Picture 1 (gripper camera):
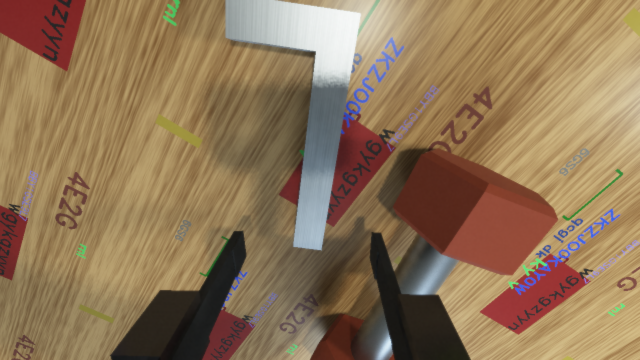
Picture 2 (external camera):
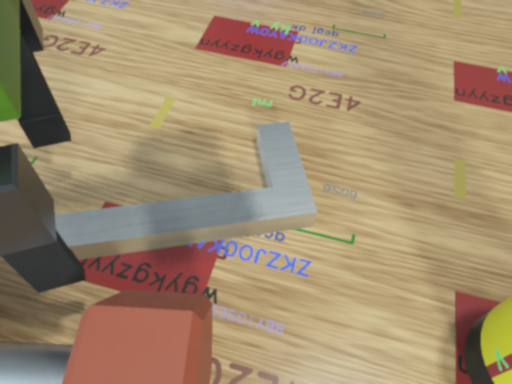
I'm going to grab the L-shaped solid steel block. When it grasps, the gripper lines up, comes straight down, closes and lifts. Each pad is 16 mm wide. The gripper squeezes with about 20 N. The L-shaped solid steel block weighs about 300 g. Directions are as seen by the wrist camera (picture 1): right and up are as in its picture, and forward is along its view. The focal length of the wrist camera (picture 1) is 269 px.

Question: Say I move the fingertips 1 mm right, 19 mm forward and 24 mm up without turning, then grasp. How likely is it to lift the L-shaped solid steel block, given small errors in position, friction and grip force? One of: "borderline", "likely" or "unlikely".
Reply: likely
